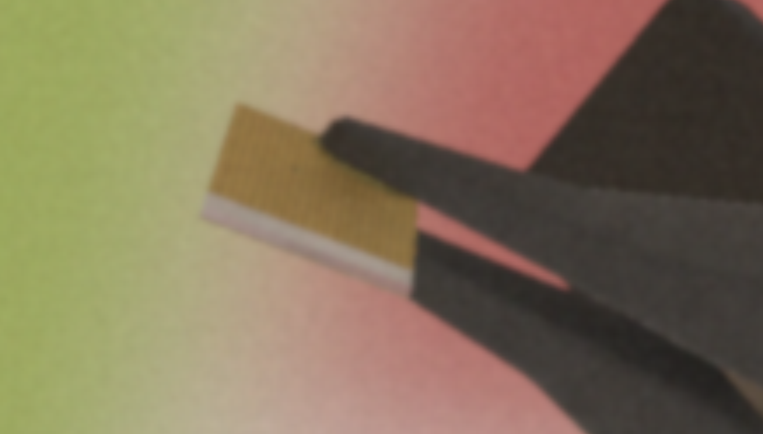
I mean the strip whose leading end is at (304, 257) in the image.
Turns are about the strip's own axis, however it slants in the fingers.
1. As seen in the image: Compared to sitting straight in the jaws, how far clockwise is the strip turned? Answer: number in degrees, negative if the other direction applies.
-18

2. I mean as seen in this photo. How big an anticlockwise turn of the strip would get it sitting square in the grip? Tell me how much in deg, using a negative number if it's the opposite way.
-18
